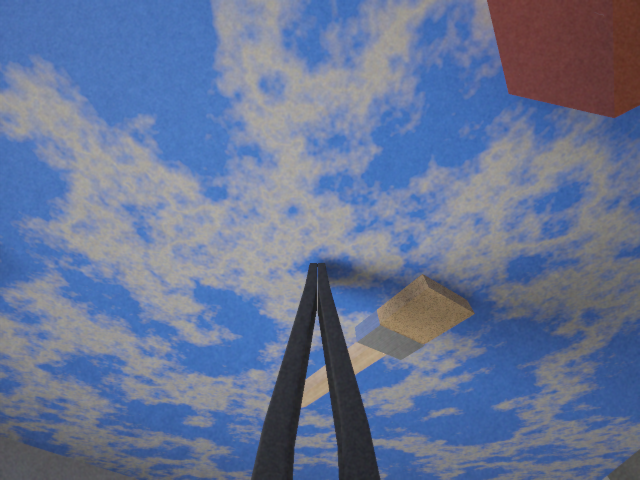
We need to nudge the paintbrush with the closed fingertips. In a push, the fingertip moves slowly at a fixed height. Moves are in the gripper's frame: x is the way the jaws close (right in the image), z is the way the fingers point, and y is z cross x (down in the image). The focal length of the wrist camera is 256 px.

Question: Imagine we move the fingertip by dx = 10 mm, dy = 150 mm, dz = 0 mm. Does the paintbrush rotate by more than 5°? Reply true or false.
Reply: true
